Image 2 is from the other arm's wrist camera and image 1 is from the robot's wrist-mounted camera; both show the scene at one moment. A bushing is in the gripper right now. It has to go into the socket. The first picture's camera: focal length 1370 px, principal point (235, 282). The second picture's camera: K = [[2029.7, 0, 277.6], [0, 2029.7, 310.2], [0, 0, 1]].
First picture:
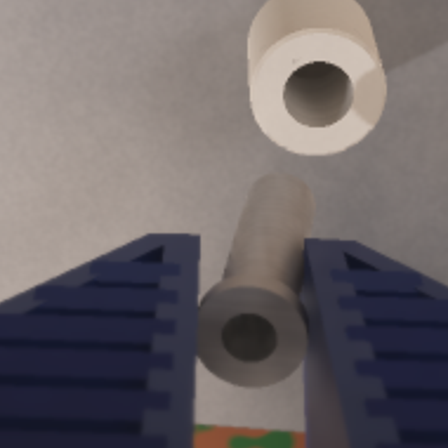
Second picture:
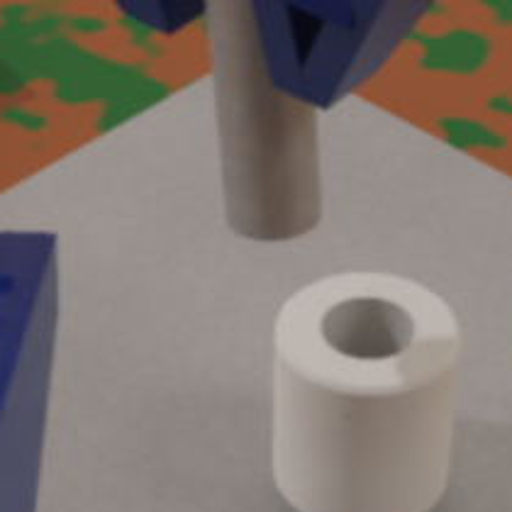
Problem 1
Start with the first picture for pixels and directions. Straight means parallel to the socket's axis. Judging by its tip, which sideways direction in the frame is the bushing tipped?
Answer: Right
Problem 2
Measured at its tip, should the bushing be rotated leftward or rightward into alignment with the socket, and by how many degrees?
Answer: Leftward, 7°
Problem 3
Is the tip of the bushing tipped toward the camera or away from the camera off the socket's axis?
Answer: away
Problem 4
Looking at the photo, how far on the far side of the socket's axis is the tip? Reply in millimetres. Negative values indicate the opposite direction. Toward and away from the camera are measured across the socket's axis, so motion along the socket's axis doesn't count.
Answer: +5.3
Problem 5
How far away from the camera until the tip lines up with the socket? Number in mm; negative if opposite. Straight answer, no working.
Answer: -5.3
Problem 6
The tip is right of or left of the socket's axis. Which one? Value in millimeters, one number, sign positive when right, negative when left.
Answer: -4.7
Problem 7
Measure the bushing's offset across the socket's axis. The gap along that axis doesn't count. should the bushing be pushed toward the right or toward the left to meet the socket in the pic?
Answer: toward the right
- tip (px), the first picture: (280, 205)
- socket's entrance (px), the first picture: (318, 94)
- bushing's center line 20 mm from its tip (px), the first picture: (255, 311)
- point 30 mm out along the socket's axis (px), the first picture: (342, 244)
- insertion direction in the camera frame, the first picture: [-0.01, -0.49, 0.87]
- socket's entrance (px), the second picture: (368, 327)
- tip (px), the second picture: (273, 215)
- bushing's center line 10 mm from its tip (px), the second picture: (263, 78)
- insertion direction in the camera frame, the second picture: [-0.01, 0.76, 0.65]
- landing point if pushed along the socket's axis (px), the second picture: (272, 348)
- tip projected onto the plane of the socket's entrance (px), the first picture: (275, 152)
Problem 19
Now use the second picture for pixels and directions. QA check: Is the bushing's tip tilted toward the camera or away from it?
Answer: The tip is tilted 6° toward the camera.
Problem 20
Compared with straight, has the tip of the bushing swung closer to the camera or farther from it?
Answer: closer
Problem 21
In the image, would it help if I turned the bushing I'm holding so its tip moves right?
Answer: No
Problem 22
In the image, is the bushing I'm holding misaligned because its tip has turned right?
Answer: Yes
